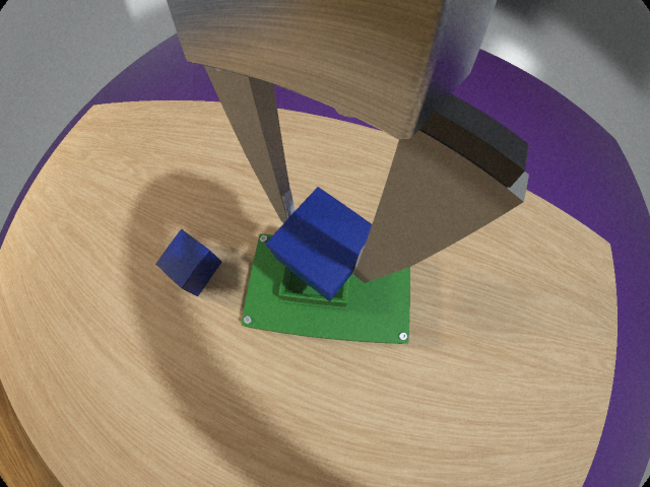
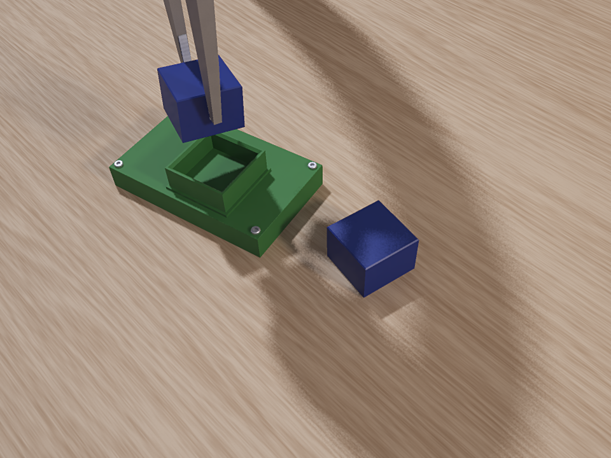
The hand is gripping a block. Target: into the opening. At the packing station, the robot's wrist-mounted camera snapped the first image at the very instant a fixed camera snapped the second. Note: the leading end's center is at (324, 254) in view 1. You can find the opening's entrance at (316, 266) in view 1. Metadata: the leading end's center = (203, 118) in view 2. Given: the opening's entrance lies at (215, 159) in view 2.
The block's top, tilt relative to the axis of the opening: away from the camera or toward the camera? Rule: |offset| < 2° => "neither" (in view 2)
away

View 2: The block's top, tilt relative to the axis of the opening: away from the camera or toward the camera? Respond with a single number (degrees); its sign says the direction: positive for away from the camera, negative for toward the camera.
5

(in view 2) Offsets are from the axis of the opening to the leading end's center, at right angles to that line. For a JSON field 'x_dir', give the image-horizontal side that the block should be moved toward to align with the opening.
right

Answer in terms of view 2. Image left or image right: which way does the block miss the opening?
Image left

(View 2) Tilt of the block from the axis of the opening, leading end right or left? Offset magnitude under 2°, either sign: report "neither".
left

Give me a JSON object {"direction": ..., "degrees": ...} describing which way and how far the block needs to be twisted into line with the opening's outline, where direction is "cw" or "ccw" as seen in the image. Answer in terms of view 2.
{"direction": "ccw", "degrees": 32}

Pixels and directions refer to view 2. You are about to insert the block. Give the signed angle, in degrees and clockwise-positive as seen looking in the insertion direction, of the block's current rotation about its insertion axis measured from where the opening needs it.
+32°

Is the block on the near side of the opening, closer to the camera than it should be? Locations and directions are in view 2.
No

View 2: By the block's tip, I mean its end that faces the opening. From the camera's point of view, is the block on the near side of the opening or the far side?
The far side.

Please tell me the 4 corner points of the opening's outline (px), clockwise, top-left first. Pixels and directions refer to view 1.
(292, 237), (347, 243), (343, 298), (283, 291)

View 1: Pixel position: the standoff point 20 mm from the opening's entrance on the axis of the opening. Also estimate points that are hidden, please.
(315, 257)

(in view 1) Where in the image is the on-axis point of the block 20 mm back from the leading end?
(324, 244)

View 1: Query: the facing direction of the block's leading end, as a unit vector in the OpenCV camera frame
[0.00, 0.31, 0.95]

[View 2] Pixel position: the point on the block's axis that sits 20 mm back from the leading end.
(200, 93)

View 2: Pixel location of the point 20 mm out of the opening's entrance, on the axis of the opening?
(211, 138)

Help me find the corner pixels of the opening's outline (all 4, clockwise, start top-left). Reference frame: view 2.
(171, 166), (210, 130), (258, 151), (221, 189)

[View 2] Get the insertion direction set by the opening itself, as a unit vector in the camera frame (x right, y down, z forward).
[0.03, 0.64, 0.76]

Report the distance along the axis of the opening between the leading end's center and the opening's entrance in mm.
33 mm

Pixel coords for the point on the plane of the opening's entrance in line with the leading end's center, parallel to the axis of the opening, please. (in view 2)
(210, 154)

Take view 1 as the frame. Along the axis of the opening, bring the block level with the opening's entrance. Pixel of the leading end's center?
(324, 270)

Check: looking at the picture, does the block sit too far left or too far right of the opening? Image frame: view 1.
Too far right

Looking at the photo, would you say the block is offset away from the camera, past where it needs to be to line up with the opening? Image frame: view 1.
No

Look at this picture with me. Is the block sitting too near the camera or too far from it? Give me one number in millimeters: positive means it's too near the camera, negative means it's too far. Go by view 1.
+3 mm
